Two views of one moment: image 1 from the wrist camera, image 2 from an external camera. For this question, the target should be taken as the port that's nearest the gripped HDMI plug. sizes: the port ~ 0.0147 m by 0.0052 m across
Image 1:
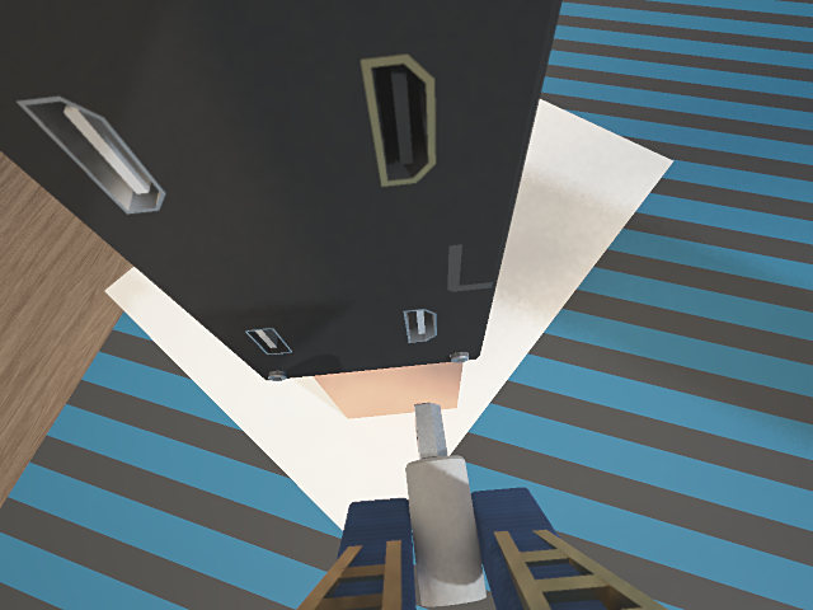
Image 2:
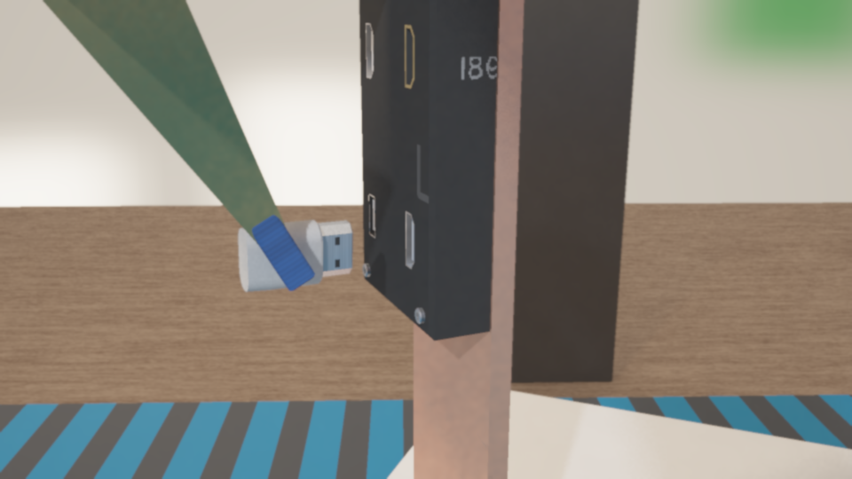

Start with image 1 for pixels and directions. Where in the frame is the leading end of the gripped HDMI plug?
[426, 412]
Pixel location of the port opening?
[421, 326]
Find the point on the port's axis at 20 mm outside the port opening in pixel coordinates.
[432, 429]
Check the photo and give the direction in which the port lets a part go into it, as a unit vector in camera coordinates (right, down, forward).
[-0.08, -0.89, 0.45]
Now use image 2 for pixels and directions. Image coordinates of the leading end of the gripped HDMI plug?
[349, 247]
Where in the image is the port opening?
[410, 241]
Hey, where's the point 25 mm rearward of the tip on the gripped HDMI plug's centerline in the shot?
[256, 258]
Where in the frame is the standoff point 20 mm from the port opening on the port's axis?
[339, 249]
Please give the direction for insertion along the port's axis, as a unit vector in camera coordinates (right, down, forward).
[0.92, -0.11, 0.38]
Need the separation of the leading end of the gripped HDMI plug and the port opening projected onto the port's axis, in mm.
17 mm
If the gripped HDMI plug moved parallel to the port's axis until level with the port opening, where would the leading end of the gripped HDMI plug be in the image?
[409, 241]
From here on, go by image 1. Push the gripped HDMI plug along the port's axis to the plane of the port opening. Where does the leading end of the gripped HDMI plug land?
[417, 327]
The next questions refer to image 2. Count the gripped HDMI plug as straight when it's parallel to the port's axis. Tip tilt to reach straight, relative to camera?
2° toward the camera.
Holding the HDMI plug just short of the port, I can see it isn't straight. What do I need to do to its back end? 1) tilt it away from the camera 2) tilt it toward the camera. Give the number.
1
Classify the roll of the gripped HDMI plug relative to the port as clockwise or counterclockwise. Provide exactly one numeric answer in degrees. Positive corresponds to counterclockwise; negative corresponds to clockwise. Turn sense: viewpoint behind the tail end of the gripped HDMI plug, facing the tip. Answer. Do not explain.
-3
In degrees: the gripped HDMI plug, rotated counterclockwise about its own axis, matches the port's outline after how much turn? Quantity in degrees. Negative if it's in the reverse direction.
3
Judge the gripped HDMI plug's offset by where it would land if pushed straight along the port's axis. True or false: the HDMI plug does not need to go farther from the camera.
True
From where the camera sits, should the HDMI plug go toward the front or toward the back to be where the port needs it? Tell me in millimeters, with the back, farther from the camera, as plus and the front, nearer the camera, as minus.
-1 mm
